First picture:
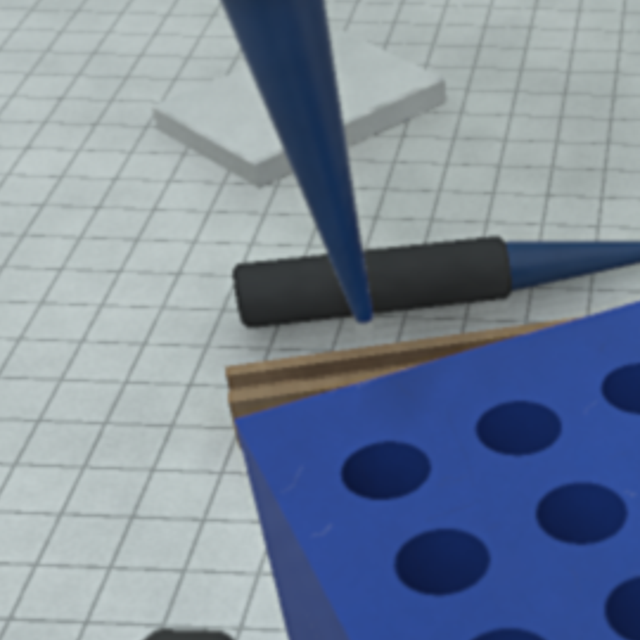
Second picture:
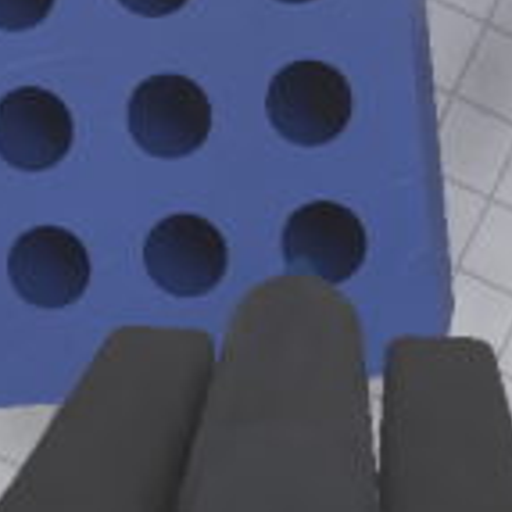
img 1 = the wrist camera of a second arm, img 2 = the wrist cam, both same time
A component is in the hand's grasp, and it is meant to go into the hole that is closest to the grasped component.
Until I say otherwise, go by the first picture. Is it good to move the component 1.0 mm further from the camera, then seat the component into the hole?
Not yet. Swing the component's back end 6° to the right, pivoting on its leading end. Then make that move, and slide it straight in.
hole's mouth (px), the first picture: (386, 470)
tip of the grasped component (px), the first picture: (364, 318)
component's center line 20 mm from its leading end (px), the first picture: (316, 150)
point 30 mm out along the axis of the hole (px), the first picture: (352, 251)
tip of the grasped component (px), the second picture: (301, 264)
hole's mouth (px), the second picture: (323, 243)
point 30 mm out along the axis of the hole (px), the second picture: (293, 285)
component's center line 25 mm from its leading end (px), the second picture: (297, 309)
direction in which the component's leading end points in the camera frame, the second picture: [-0.03, -0.16, 0.99]
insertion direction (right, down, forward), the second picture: [0.08, -0.15, 0.99]
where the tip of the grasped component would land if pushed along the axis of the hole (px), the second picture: (323, 235)
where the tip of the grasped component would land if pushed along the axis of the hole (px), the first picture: (388, 475)

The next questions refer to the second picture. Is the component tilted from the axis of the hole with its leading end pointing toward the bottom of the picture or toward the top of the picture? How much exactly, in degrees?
1° up

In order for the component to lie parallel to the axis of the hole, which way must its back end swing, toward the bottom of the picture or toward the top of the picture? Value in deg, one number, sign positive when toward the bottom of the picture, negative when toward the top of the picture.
-1
